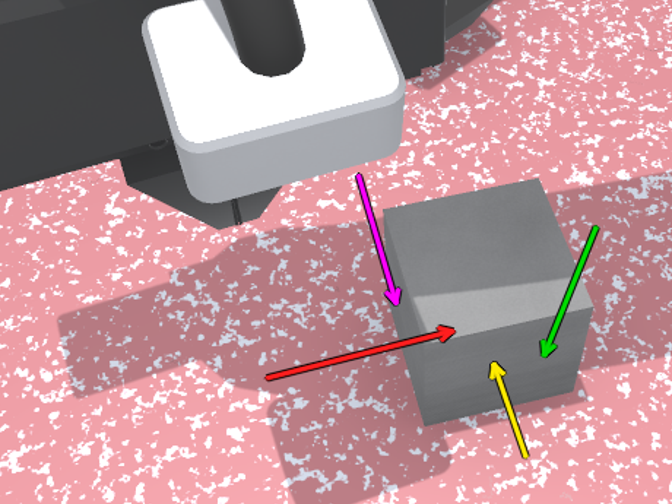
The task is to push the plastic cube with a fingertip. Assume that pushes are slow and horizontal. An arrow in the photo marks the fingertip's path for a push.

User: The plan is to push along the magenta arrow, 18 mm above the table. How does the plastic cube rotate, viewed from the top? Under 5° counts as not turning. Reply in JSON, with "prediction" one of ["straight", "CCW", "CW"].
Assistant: {"prediction": "CCW"}
